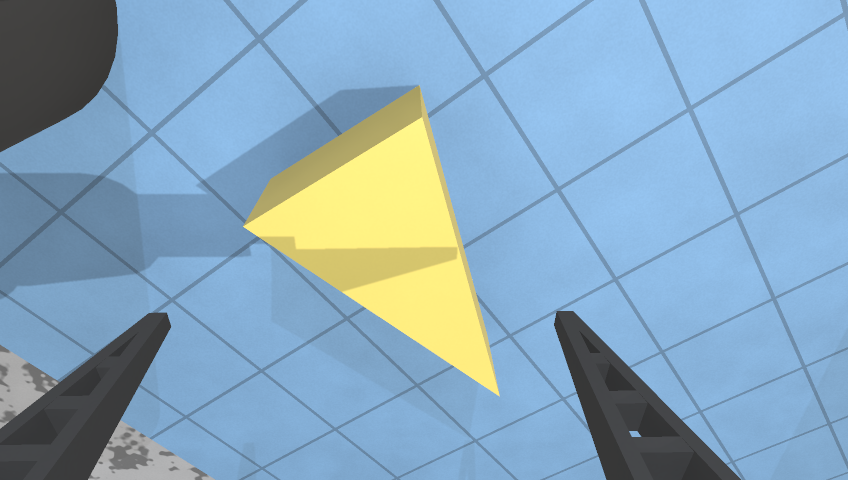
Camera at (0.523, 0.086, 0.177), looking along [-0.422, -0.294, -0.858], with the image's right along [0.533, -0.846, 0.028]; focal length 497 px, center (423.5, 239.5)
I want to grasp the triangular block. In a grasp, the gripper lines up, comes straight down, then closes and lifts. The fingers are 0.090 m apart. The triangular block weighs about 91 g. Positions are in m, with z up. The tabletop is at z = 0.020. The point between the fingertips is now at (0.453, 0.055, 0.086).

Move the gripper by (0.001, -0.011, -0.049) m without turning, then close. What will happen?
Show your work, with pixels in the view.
Open fingertips: (267, 232) and (545, 233)
Their height above the table: 0.017 m
Way in: clear.
The fingers overlap it by 0.016 m from their tips.
Width at the pads: 0.041 m
Once gripped, the pads press on it about 15° from head-on.
Weight: about 91 g
Center of mass: (397, 235), 0.007 m horizontally from the middle of where it's gripped
The pads can hold that.
Answer: It's held firmly, and lifts cleanly.

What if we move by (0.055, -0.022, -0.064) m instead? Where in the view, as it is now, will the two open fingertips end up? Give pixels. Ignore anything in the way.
(383, 94) and (669, 97)
